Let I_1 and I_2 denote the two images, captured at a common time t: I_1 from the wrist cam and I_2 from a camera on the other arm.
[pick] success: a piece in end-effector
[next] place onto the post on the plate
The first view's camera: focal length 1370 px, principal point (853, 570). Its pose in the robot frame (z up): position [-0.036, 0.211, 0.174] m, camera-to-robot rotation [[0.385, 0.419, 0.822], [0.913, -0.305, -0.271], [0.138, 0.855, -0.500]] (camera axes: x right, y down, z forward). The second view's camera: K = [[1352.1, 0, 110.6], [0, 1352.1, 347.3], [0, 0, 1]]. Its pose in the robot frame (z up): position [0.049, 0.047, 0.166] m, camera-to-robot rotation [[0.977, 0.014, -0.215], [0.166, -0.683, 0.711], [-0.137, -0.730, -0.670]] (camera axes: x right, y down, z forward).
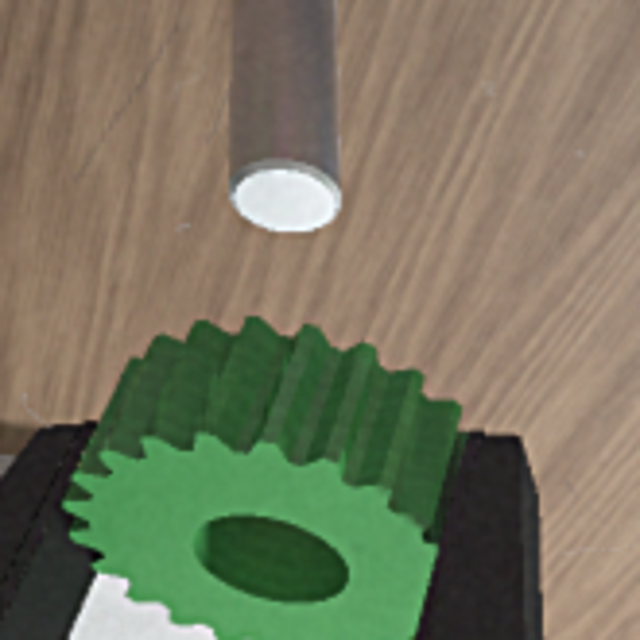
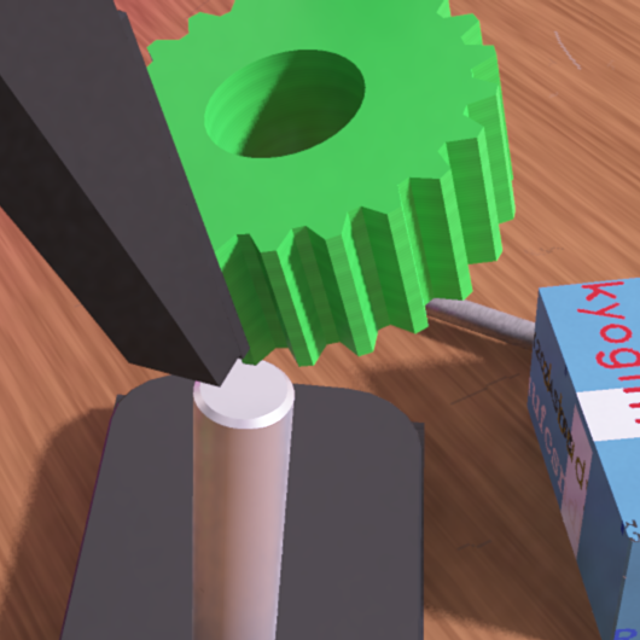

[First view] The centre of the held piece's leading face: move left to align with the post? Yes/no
Yes
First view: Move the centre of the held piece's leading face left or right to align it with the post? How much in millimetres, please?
Left, 2.0 mm
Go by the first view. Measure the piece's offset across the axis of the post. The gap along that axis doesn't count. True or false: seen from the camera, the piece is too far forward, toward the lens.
False
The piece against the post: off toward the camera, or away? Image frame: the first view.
away
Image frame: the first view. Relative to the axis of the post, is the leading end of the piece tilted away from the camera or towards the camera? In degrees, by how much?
Away, 7°
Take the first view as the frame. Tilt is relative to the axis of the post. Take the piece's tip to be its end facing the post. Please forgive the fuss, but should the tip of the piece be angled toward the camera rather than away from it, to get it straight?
Yes
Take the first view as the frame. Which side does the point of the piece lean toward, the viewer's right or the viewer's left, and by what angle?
The viewer's right, 15°
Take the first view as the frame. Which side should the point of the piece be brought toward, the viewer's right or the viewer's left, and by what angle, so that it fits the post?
The viewer's left, 15°
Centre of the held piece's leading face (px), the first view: (311, 448)
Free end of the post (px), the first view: (285, 201)
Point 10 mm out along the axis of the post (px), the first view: (286, 289)
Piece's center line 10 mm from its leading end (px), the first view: (280, 536)
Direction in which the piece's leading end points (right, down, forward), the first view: [0.03, -0.81, 0.59]
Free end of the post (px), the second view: (243, 387)
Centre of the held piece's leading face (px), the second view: (316, 218)
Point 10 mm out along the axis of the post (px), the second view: (247, 310)
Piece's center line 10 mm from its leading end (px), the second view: (290, 127)
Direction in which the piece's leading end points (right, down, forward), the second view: [0.31, 0.64, 0.70]
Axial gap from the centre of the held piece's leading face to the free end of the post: 23.0 mm
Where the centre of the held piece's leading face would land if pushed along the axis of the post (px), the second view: (300, 410)
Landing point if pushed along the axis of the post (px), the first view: (308, 244)
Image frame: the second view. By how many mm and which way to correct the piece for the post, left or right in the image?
5.5 mm left
